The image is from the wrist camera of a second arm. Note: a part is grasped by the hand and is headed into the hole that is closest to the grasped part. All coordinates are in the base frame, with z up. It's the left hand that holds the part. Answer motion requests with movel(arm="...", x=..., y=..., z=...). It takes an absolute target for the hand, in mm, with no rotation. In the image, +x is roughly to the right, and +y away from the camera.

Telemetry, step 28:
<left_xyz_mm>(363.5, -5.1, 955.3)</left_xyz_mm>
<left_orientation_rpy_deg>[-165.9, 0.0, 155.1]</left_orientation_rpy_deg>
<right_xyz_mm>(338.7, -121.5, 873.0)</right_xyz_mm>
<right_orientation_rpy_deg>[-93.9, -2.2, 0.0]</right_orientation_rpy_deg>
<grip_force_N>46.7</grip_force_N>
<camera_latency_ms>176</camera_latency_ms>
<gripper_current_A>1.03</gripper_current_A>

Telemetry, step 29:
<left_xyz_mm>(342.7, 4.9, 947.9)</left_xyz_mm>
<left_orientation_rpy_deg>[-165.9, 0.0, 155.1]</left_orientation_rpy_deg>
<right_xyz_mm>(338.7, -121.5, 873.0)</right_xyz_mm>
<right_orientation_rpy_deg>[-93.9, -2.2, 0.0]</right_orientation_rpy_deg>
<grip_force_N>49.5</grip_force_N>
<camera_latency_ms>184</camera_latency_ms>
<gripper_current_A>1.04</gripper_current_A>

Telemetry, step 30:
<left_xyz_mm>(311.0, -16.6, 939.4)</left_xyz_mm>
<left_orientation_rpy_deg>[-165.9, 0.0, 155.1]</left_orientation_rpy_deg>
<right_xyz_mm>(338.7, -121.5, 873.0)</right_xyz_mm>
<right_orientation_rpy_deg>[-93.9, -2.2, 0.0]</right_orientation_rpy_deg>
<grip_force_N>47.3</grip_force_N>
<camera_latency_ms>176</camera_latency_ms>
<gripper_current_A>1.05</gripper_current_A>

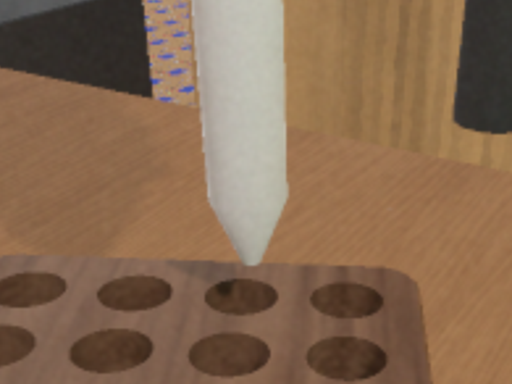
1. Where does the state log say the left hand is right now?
(311.0, -16.6, 939.4)

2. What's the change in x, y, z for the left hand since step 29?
(-31.7, -21.5, -8.5)

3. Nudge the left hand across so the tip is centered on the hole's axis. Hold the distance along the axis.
movel(arm="left", x=308.0, y=-10.6, z=939.4)

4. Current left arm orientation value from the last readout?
[-165.9, 0.0, 155.1]
